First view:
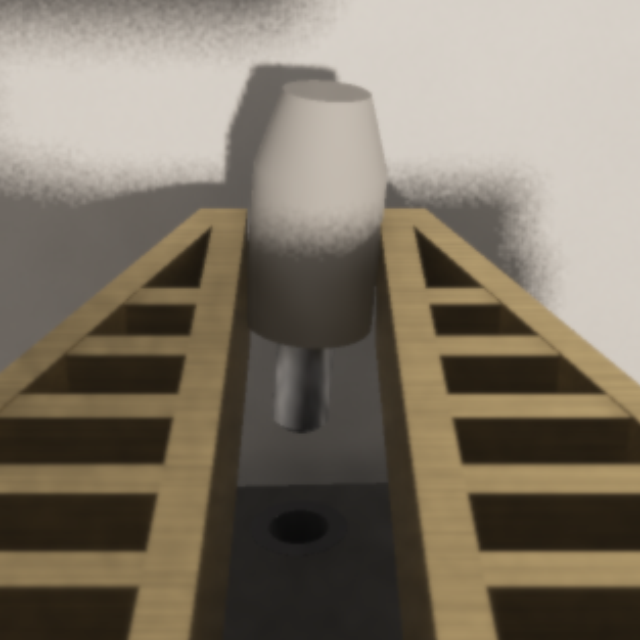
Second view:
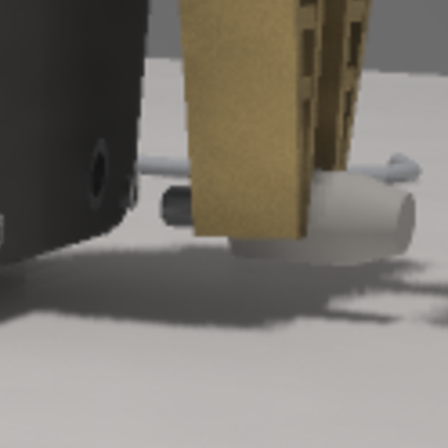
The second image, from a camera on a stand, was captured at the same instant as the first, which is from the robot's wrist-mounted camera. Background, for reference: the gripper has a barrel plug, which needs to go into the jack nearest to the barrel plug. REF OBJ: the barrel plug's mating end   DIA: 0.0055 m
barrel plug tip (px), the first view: [299, 423]
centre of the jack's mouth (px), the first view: [298, 527]
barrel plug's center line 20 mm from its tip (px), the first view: [315, 232]
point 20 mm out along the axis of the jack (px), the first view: [292, 342]
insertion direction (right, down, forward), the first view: [0.03, 0.92, 0.38]
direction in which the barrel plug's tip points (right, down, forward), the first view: [-0.08, 0.92, 0.38]
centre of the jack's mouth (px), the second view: [98, 174]
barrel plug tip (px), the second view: [165, 205]
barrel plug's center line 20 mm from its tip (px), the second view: [308, 216]
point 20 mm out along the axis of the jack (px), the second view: [243, 184]
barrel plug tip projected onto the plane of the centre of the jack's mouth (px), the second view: [95, 200]
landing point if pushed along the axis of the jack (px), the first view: [302, 508]
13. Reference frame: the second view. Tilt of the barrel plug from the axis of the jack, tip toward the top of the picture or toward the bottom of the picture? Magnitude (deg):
0 deg
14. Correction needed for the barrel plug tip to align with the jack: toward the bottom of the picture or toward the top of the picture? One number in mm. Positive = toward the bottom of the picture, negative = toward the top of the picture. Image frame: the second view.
-3
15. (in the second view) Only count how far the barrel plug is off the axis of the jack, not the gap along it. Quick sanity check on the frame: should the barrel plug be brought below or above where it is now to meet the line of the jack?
Above
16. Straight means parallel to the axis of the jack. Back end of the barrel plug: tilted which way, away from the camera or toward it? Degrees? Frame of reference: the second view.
Toward the camera, 6°
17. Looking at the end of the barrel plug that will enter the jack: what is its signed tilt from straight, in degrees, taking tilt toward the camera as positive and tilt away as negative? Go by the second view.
-6°
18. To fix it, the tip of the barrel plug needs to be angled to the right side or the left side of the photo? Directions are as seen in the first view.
It needs to be angled to the right side.
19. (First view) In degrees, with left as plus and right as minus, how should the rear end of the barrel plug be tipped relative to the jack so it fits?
+6°
